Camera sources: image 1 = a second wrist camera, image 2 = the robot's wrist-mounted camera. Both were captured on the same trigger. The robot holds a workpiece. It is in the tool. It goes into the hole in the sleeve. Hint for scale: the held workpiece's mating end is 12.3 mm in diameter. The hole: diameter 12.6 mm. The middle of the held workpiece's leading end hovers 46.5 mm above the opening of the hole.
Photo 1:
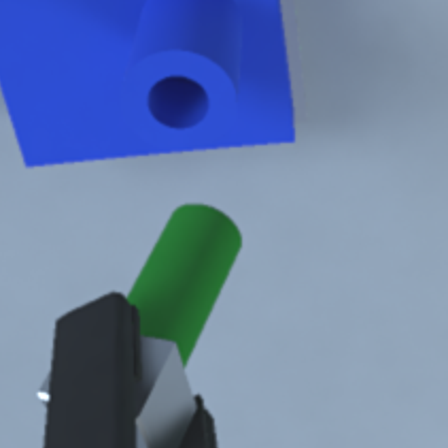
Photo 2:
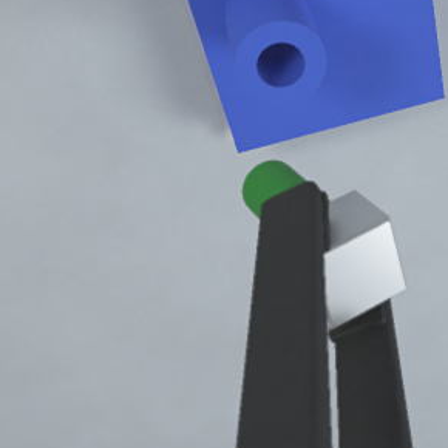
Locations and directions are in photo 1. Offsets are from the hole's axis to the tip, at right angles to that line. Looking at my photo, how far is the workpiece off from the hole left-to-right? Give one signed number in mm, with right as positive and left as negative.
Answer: +8 mm

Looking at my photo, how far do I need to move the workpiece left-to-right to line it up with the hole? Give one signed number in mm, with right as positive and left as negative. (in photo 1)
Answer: -8 mm

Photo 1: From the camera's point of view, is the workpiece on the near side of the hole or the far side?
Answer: The near side.

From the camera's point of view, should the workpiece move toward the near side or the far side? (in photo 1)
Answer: Toward the far side.

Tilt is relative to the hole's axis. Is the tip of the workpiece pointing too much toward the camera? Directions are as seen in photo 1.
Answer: Yes

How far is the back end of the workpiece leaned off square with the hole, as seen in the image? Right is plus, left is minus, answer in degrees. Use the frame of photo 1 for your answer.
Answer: -16°

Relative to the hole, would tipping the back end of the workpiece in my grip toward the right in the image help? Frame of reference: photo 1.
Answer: Yes
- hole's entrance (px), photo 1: (178, 102)
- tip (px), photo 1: (208, 227)
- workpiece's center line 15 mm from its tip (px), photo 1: (173, 297)
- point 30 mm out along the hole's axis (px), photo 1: (163, 189)
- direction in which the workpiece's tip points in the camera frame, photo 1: [0.38, -0.74, 0.55]
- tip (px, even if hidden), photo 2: (267, 185)
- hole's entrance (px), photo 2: (280, 65)
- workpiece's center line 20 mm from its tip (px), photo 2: (307, 224)
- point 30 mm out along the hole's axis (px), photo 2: (297, 121)
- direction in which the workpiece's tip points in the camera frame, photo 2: [-0.45, -0.37, 0.81]
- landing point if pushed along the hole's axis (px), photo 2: (248, 87)
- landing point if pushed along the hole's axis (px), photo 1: (222, 82)

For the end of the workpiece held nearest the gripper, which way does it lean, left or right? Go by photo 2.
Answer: right

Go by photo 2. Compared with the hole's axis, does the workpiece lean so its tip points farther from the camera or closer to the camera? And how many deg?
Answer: 7 deg farther

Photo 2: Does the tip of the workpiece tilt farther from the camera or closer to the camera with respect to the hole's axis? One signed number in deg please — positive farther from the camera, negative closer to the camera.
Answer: 7

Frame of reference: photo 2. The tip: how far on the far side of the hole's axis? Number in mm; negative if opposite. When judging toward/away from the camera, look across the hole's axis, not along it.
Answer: 4

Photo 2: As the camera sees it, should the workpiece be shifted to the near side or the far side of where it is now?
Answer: the near side
